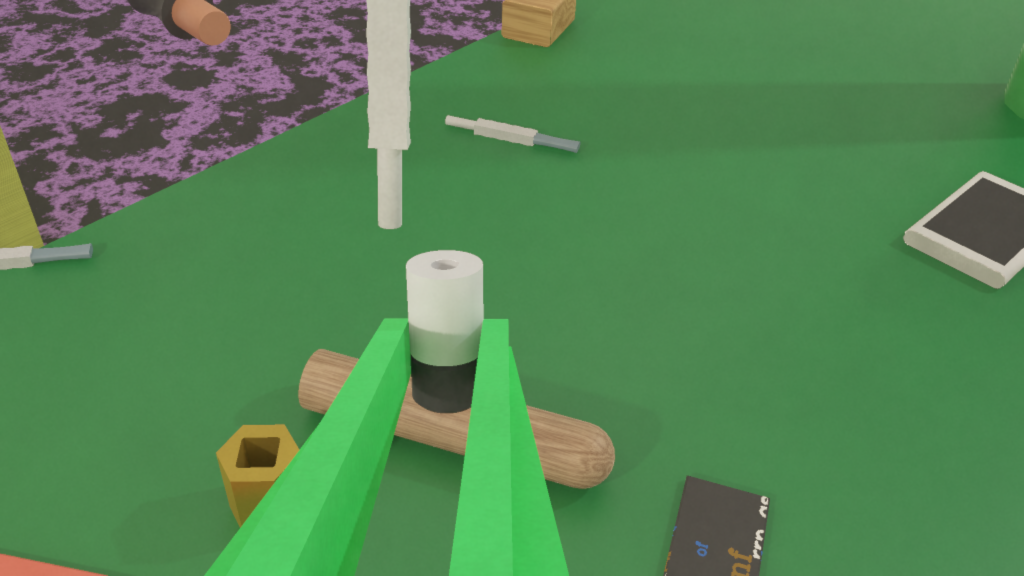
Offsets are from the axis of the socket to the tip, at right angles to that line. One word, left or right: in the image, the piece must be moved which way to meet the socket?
right
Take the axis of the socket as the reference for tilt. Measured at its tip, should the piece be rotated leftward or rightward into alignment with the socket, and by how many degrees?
Rightward, 2°
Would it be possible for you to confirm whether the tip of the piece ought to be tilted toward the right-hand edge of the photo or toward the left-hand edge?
It ought to be tilted toward the right-hand edge.
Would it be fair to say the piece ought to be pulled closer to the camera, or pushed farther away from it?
pulled
